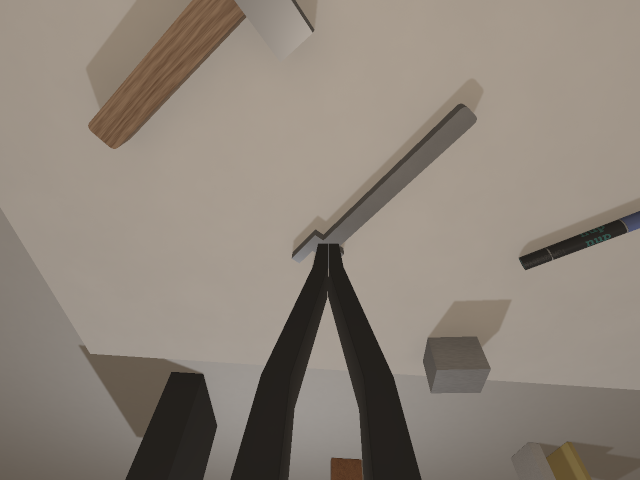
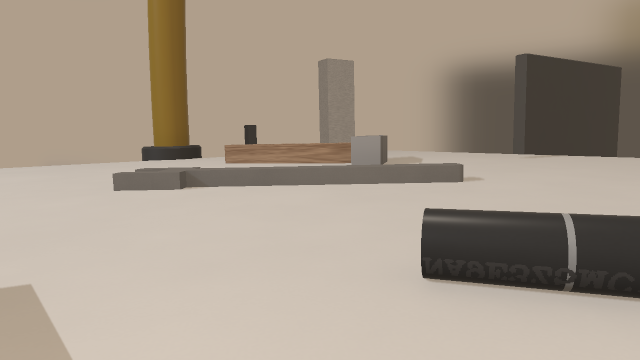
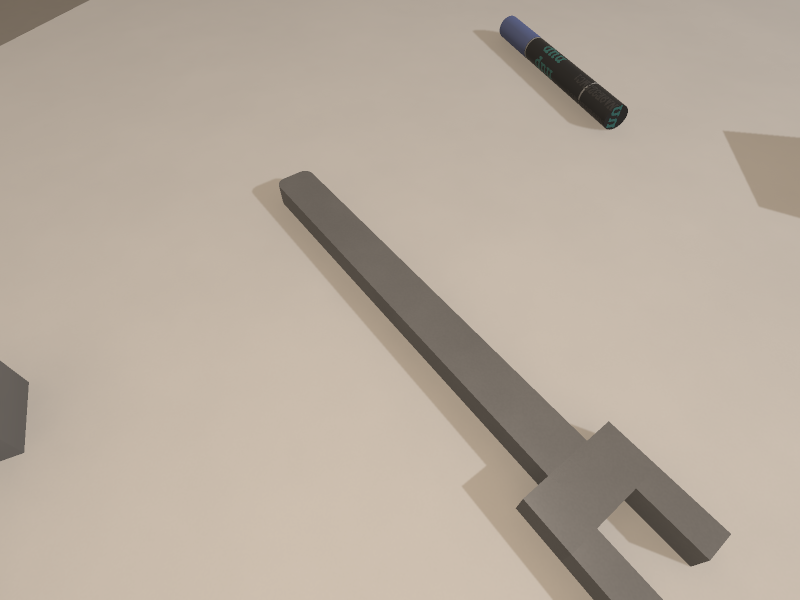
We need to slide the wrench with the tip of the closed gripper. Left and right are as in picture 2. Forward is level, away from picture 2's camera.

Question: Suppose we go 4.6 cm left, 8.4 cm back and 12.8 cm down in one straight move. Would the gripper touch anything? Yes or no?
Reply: No
